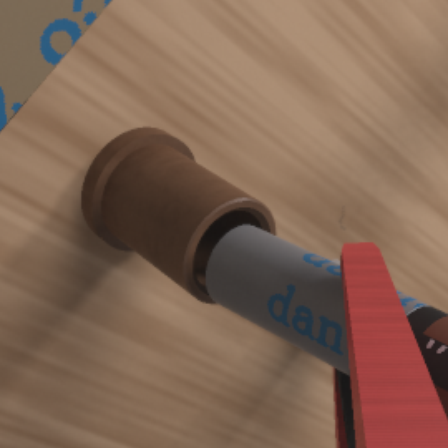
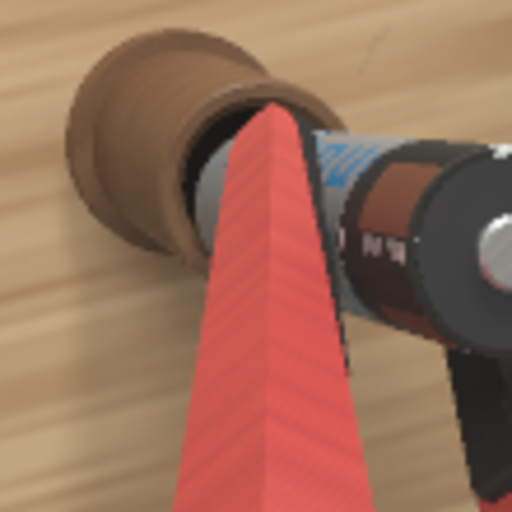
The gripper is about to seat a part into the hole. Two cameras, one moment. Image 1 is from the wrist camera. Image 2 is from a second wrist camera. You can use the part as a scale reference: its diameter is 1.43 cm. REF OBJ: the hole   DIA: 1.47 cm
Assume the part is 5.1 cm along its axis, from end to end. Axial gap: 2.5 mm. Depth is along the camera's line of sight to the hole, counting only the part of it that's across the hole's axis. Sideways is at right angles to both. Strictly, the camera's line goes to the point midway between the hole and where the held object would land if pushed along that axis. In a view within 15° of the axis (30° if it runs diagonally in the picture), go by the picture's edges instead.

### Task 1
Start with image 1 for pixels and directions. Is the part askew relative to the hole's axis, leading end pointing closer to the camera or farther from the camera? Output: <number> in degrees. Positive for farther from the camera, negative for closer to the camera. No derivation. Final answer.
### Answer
-1

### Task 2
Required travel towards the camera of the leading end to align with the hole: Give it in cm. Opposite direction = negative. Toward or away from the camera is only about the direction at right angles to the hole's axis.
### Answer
0.0
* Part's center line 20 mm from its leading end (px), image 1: [324, 308]
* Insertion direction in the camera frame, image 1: [-0.57, -0.35, 0.74]
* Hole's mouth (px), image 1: [232, 252]
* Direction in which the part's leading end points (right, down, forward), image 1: [-0.65, -0.27, 0.72]
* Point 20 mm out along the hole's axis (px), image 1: [310, 306]

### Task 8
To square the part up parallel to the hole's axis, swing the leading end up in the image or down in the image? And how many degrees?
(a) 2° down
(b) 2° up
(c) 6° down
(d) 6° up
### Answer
d

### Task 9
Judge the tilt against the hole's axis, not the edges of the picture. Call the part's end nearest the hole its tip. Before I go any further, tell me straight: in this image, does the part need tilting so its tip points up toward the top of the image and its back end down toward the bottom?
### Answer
Yes
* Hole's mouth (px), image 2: [261, 186]
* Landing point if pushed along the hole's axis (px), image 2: [260, 201]
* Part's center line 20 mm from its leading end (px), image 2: [347, 221]
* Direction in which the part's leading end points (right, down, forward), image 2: [-0.21, 0.08, 0.97]
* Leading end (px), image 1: [235, 264]
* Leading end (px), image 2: [268, 205]
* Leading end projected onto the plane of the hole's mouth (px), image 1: [226, 258]

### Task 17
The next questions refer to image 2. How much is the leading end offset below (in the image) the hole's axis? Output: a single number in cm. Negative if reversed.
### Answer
0.1

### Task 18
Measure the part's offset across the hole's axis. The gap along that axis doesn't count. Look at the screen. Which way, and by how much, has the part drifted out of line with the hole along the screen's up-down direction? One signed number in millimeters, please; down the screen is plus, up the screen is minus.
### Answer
+1 mm
